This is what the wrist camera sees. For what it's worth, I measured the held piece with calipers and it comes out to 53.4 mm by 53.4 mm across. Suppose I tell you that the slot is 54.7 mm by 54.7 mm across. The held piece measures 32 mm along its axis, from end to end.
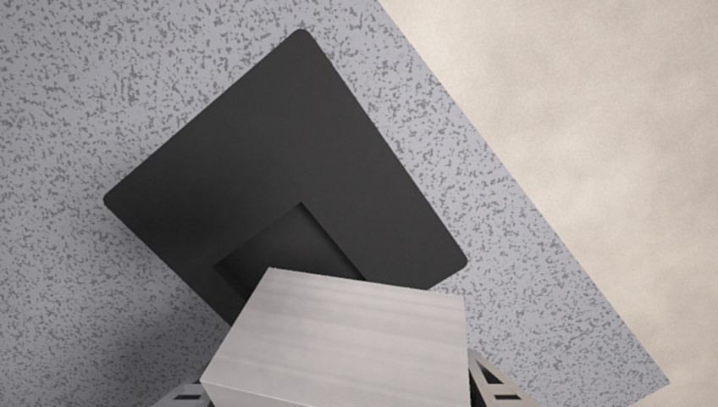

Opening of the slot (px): (293, 277)
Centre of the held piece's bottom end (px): (362, 339)
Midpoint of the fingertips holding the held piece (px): (349, 366)
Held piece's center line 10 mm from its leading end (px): (355, 369)
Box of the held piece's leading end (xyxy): [269, 266, 463, 398]
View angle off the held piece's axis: 58°
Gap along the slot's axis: 51.3 mm
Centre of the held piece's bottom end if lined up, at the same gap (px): (263, 362)
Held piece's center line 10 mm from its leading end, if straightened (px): (363, 364)
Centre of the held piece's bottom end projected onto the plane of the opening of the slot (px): (361, 260)
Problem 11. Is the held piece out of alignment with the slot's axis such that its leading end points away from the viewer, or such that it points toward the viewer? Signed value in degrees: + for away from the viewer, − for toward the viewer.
-18
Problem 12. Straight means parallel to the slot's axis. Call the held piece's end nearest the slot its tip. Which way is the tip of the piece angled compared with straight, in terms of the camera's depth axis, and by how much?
Toward the camera, 18°
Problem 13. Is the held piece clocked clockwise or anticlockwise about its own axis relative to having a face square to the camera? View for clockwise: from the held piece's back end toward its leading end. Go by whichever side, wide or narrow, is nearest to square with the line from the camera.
Anticlockwise
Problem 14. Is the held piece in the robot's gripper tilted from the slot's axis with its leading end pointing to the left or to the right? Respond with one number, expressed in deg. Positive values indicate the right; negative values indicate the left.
9
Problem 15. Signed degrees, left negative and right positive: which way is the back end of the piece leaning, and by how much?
-9°
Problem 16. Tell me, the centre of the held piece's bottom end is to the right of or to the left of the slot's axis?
Right
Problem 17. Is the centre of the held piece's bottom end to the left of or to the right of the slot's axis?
Right
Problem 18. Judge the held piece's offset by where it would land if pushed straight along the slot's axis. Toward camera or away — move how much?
15.5 mm away from the camera.
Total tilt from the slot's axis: 20°
